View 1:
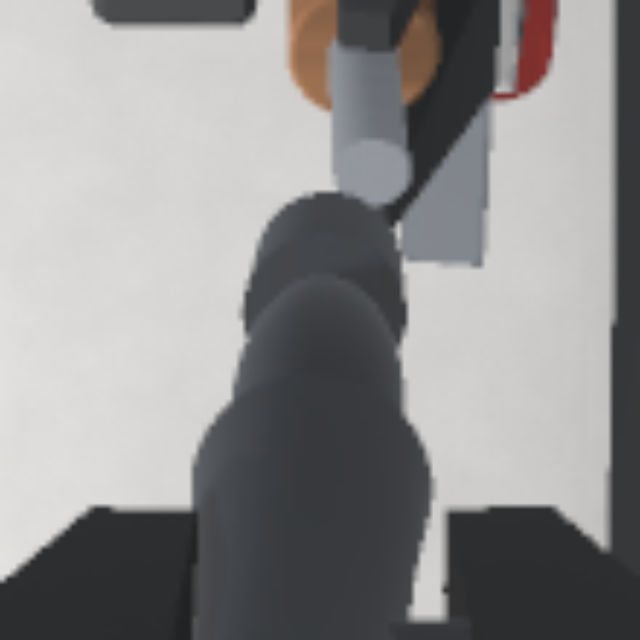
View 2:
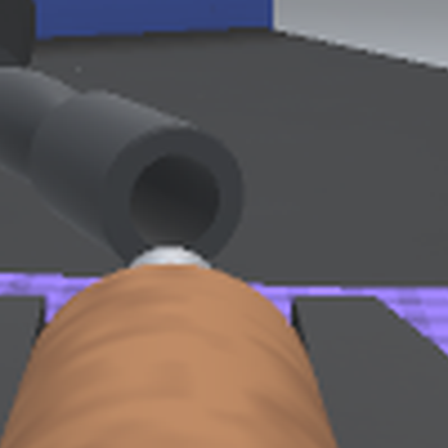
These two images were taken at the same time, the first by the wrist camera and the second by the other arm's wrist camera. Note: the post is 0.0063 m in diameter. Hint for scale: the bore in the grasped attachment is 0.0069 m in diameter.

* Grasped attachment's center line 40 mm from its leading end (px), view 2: (15, 117)
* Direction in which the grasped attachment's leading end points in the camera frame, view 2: [0.38, 0.02, -0.92]
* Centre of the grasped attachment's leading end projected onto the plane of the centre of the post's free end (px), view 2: (175, 238)

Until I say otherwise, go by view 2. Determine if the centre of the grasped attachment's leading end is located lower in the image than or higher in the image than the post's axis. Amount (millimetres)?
Higher, 4 mm

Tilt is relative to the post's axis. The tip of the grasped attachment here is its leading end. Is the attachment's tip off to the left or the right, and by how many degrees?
The right, 22°

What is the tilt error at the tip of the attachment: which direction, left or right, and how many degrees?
Right, 22°
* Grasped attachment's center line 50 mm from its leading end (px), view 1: (313, 460)
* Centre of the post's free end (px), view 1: (371, 173)
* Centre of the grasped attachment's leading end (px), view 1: (328, 262)

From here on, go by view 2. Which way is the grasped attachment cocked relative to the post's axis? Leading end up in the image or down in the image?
Down
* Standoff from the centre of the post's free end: 13 mm
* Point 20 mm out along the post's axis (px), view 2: (170, 233)
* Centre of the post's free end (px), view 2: (169, 297)
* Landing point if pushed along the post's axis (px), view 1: (325, 176)
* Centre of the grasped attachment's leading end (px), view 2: (175, 201)
